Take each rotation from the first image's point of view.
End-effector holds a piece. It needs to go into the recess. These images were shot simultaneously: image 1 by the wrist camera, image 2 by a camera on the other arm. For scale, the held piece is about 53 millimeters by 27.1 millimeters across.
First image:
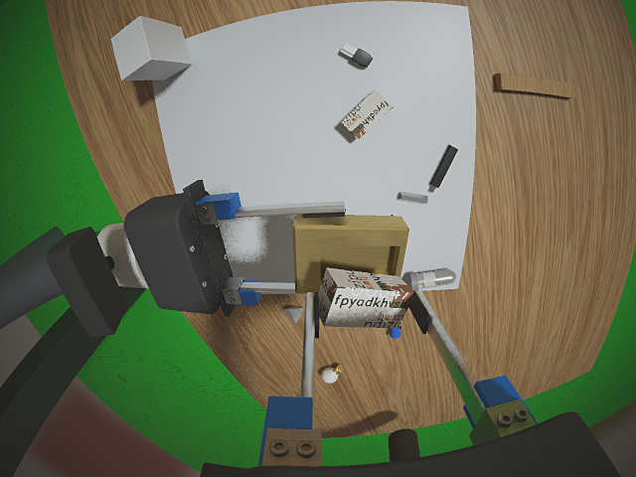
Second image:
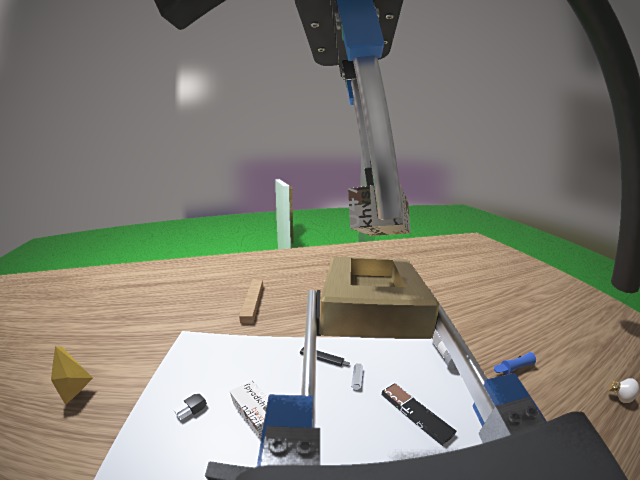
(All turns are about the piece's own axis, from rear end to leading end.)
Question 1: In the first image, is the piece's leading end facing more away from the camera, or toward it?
away
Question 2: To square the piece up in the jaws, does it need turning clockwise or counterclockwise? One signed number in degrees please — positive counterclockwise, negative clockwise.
15
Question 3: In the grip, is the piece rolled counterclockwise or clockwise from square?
clockwise
